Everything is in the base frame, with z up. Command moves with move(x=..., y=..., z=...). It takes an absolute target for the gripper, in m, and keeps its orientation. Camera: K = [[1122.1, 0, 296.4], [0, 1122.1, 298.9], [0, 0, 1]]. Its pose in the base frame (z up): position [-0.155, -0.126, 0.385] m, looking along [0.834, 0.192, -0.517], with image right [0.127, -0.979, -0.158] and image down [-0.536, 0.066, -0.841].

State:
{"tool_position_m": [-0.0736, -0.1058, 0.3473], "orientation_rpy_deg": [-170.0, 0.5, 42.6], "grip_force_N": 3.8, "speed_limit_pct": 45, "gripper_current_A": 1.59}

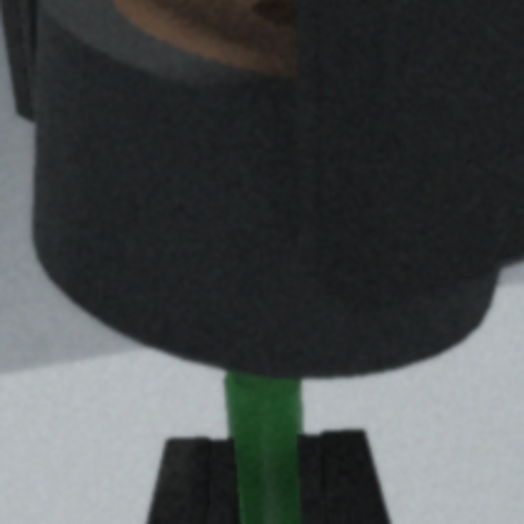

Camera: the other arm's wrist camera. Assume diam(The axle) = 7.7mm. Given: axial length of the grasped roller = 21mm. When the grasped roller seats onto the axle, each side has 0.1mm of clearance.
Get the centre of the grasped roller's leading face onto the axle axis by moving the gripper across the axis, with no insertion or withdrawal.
move(x=-0.0714, y=-0.1043, z=0.3475)
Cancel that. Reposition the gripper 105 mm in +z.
move(x=-0.0736, y=-0.1058, z=0.4523)
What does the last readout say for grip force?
3.8 N
